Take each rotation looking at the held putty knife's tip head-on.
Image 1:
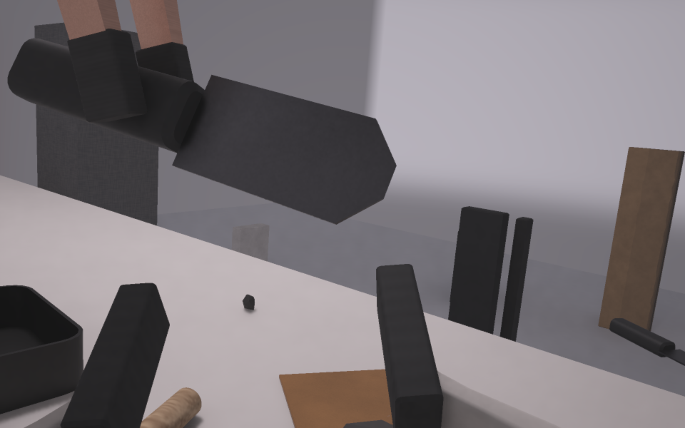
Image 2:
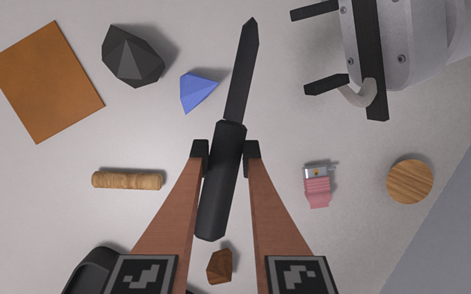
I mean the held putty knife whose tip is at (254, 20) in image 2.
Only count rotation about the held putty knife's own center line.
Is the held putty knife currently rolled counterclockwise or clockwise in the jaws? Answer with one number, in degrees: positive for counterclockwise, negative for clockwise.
-22
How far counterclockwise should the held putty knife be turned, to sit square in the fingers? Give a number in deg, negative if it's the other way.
22
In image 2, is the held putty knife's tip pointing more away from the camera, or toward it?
Away
